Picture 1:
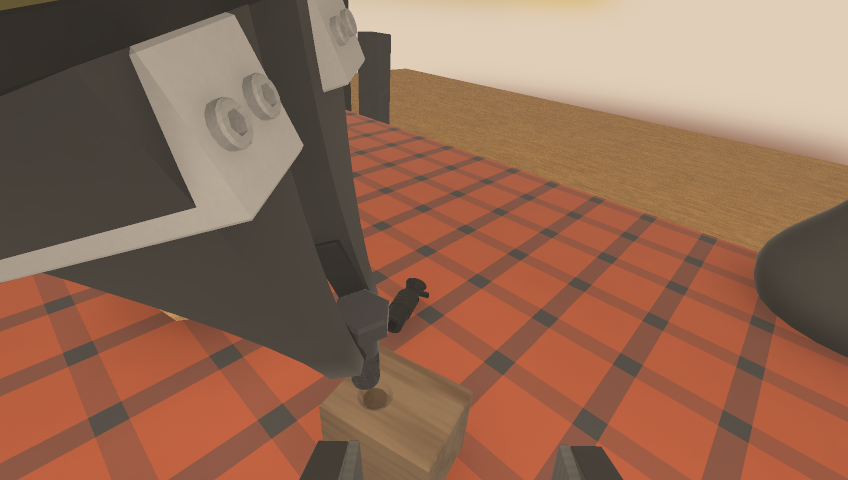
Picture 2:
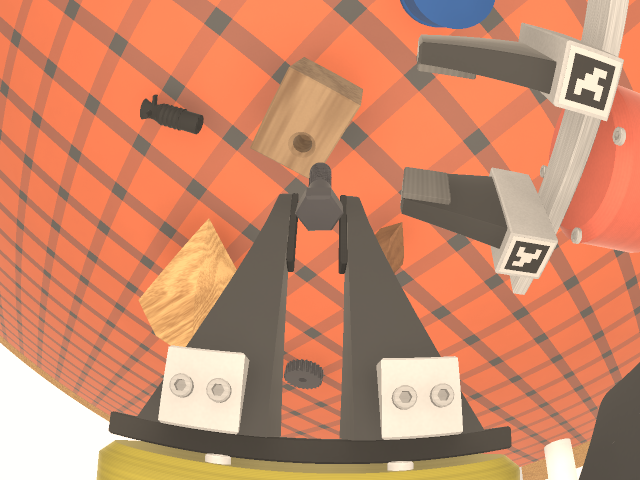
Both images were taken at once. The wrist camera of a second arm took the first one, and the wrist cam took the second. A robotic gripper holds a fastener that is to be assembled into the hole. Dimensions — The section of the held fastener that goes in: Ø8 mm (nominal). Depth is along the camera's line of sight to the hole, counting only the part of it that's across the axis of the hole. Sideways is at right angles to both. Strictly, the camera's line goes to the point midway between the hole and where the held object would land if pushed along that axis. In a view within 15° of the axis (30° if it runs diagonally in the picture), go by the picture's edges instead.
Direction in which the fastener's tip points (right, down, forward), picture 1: [-0.06, 0.78, 0.62]
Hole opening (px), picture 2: x=301, y=145
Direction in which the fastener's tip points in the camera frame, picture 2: [0.02, -0.61, 0.79]
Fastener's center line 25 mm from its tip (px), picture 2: x=319, y=207
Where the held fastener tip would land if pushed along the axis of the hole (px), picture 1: x=366, y=425
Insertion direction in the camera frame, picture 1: [-0.07, 0.85, 0.52]
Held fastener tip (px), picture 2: x=320, y=171
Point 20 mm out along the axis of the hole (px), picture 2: x=291, y=164
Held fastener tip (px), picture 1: x=365, y=378
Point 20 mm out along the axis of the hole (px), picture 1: x=375, y=353
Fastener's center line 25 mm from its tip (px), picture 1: x=362, y=319

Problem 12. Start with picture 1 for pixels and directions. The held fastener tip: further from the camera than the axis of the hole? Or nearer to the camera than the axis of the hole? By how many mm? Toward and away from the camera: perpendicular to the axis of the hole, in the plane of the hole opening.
Nearer, 11 mm
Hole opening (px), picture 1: x=375, y=395
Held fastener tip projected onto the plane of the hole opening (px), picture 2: x=328, y=149

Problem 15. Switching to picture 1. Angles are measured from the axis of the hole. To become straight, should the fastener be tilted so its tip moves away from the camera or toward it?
It should be tilted so its tip moves toward the camera.
